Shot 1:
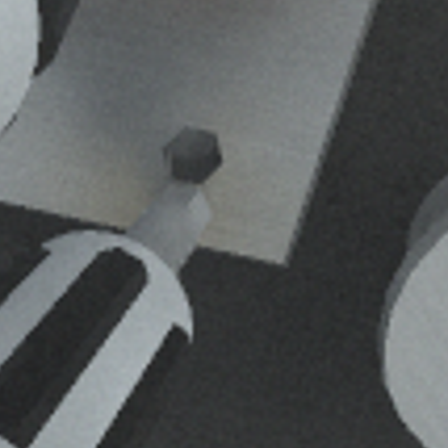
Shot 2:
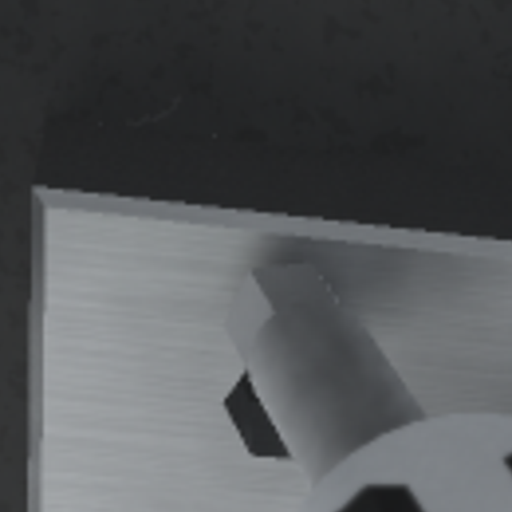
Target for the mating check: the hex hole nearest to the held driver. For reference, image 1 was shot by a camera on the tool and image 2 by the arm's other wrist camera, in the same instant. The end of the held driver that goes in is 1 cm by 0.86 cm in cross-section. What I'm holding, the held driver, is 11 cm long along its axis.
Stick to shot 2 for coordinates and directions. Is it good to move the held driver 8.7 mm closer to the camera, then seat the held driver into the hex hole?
Not yet. That move goes the wrong way. Tilt the held driver's rear end 12° left, pivoting on its tip. Turn it 9° clockwise, as seen from its rear end. Shift the held driver 8.7 mm farther from the camera. Then slide it straight in.
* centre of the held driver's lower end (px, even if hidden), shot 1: (183, 211)
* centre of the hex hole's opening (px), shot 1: (192, 155)
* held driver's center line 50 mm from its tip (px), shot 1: (99, 321)
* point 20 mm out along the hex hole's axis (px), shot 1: (190, 196)
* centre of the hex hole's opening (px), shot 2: (285, 408)
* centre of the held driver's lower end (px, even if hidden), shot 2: (282, 315)
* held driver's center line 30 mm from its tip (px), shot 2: (377, 467)
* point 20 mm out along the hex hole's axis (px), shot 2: (289, 508)
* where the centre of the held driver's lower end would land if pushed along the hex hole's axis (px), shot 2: (282, 306)
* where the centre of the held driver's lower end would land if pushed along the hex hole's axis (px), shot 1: (183, 206)
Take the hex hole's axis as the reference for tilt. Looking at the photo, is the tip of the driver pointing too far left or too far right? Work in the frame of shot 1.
It's pointing too far right.
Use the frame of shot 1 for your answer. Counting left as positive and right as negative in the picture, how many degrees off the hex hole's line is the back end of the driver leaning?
12°
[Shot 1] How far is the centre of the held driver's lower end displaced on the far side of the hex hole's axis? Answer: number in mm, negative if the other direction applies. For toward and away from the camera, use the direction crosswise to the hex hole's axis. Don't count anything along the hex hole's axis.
8.7
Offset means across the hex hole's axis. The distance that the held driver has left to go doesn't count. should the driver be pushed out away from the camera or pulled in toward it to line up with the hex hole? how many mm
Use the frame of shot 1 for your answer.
pulled in toward the camera, 8.7 mm
